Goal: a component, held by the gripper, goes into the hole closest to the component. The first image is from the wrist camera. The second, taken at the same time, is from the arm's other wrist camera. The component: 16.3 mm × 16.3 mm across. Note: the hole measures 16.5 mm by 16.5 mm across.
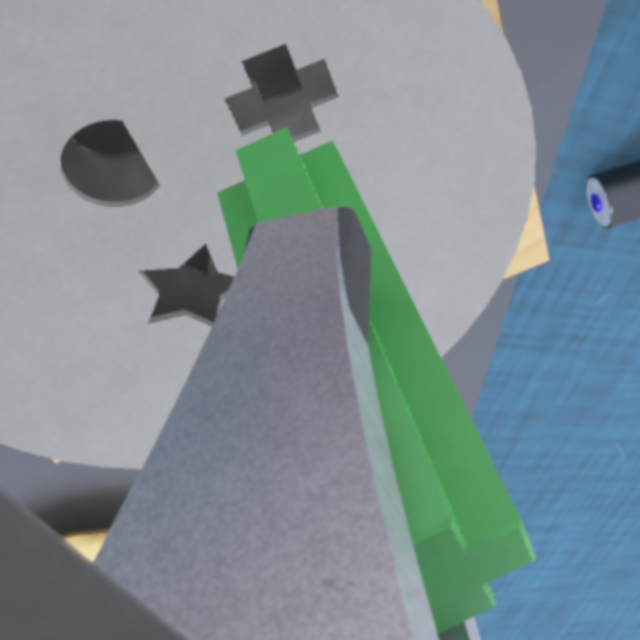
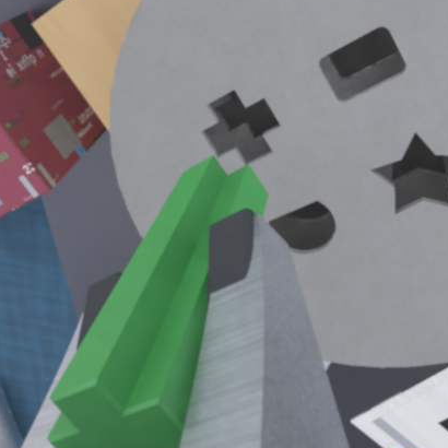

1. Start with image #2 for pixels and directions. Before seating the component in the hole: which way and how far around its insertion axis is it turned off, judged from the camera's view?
counterclockwise 2°

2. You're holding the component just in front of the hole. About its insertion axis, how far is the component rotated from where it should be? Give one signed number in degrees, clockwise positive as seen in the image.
-2°

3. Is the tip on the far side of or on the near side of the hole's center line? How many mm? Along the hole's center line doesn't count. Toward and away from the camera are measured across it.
3.3 mm to the far side

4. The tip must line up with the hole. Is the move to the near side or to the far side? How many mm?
3.3 mm to the near side
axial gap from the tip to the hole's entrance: 23.6 mm
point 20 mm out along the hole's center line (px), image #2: (221, 169)
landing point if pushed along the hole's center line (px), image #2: (244, 145)
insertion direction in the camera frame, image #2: [0.22, -0.50, 0.84]
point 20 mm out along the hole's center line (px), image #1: (308, 166)
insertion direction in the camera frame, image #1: [-0.27, -0.59, 0.77]
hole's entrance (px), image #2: (240, 129)
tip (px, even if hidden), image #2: (222, 197)
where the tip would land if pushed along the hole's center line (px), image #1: (257, 100)
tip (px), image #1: (284, 184)

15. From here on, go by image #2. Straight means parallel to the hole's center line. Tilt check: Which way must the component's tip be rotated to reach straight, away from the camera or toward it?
The tip must be rotated 2° toward the camera.

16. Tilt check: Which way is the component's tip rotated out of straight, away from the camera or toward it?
The tip is rotated 2° away from the camera.
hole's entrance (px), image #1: (282, 97)
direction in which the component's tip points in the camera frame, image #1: [-0.30, -0.59, 0.75]
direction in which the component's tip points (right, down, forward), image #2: [0.21, -0.47, 0.86]
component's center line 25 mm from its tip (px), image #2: (191, 270)
